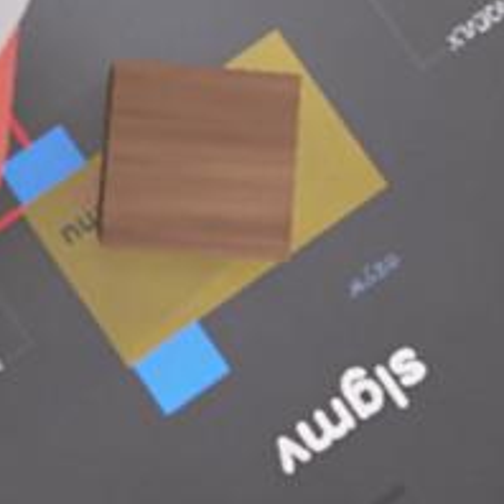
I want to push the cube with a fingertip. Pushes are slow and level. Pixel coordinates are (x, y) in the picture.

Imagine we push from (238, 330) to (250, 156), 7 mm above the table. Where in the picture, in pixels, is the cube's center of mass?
(189, 159)

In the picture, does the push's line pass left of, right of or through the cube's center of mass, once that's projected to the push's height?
Right of it

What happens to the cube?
It slides, and turns counterclockwise by about 50° (seen from above).
